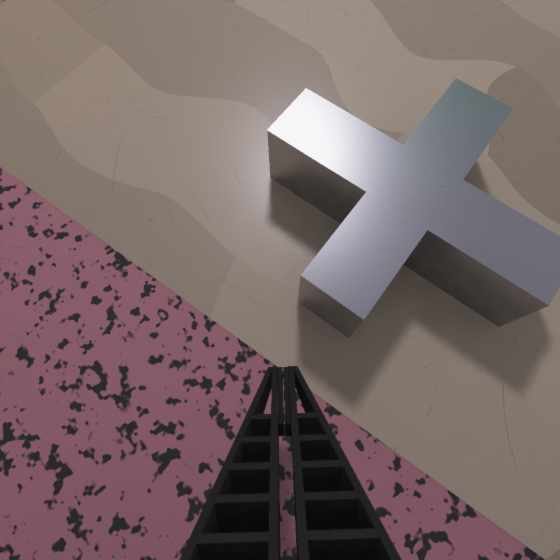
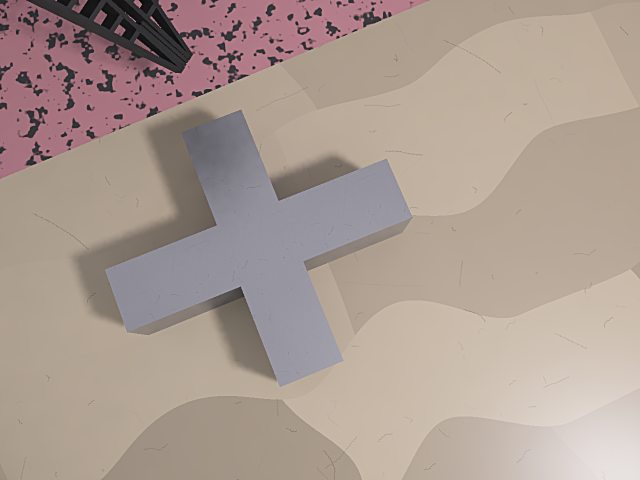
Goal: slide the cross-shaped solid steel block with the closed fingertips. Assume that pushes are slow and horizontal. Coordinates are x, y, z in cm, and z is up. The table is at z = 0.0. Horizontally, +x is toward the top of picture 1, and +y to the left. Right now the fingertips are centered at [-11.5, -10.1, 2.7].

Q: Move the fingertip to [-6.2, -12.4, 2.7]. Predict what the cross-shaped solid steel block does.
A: It slides, and turns clockwise by about 10° (seen from above).
